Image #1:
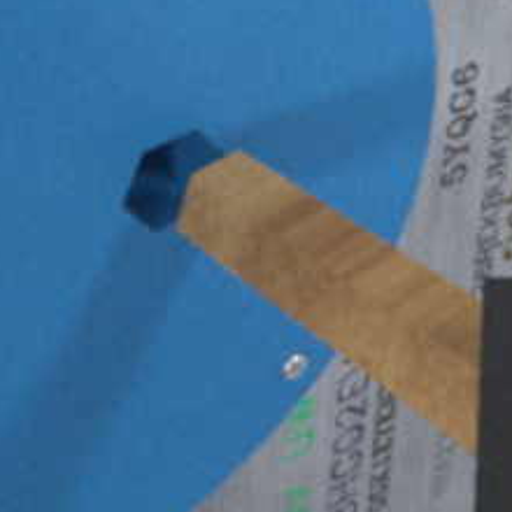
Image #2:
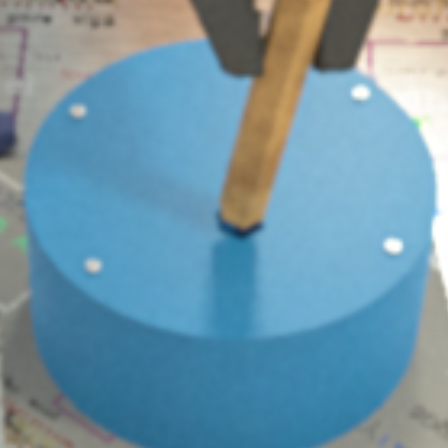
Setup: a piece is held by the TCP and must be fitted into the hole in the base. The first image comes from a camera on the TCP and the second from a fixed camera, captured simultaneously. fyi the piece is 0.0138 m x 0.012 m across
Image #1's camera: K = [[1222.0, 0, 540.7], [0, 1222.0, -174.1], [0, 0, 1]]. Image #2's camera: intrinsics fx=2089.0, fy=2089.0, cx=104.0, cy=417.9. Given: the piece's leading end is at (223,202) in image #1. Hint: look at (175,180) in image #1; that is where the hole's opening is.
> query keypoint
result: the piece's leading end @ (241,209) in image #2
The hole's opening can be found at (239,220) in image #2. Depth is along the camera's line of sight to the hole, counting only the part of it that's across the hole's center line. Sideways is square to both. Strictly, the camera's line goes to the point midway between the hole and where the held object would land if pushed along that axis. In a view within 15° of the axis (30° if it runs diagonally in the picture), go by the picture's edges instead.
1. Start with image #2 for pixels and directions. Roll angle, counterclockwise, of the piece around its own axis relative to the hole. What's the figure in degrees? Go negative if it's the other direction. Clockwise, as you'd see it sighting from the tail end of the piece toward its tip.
0
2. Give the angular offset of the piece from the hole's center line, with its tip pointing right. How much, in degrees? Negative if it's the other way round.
-9
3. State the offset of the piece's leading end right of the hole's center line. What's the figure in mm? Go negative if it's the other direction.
+0.2
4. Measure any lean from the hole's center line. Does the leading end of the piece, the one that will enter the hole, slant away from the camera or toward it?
away
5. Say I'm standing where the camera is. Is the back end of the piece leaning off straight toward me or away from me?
Toward
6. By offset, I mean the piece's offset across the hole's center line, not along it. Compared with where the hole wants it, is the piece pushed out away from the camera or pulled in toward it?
Pulled in
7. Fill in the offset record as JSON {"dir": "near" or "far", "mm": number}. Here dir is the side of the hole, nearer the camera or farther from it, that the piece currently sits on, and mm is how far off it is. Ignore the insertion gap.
{"dir": "near", "mm": 2.8}
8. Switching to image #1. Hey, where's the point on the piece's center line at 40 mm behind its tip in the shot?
(422,338)
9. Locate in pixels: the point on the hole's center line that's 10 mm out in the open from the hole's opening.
(212,219)
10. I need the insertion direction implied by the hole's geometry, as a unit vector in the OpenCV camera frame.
[-0.67, -0.30, 0.67]
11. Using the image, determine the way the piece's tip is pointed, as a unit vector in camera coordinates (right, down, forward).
[-0.71, -0.16, 0.69]
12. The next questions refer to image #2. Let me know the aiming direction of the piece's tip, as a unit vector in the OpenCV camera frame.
[-0.13, 0.56, 0.81]
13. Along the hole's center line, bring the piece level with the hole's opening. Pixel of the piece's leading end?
(240,227)
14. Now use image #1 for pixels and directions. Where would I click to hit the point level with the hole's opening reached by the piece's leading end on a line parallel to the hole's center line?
(195,172)
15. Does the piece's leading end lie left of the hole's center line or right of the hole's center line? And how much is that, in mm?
Right, 2.4 mm
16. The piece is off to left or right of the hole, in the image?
Right
